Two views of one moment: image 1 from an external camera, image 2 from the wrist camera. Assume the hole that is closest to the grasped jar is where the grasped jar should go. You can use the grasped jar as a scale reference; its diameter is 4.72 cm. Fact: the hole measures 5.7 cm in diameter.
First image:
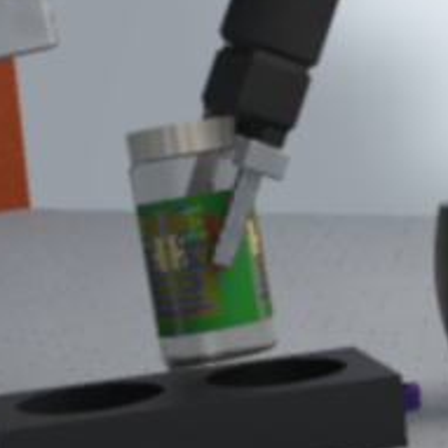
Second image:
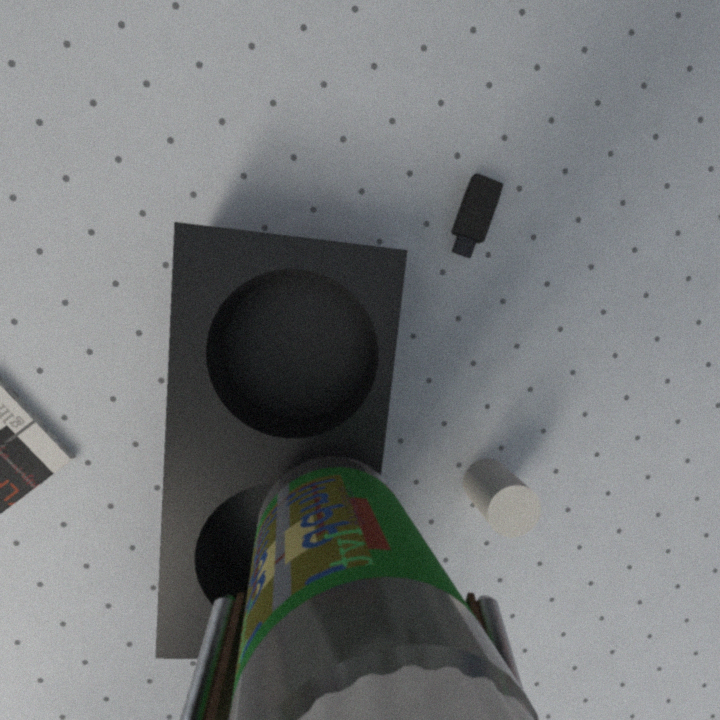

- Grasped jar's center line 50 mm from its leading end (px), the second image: [354, 636]
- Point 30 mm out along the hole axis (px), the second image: [264, 626]
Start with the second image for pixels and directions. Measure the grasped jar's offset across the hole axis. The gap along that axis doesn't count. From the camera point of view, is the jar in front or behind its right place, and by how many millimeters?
In front, 18.2 mm
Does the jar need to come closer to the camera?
No.
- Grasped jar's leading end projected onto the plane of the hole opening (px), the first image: [222, 371]
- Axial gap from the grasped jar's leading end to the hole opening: 6.2 mm
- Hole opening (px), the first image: [275, 371]
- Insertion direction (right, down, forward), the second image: [-0.09, -0.13, 0.99]
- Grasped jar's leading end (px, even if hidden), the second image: [329, 522]
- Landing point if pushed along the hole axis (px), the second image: [328, 513]
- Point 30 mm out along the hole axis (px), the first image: [268, 297]
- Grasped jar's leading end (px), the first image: [221, 356]
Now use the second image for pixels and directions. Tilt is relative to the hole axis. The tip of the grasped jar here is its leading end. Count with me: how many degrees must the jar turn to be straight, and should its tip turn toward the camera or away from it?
4 degrees, toward the camera.
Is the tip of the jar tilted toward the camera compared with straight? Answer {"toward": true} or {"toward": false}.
{"toward": false}
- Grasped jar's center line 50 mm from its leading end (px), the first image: [200, 234]
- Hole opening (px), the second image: [276, 558]
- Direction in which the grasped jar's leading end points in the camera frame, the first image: [0.17, 0.99, 0.02]
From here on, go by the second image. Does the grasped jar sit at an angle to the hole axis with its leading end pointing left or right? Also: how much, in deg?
Left, 5 degrees
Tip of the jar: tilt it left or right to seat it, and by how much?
Right by 5°
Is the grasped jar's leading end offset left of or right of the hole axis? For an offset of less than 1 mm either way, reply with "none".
Right
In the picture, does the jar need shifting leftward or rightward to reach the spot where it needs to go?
It needs shifting leftward.
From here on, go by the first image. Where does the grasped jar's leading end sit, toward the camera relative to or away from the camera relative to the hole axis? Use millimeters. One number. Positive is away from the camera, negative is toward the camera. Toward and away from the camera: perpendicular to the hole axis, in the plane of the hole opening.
13.5
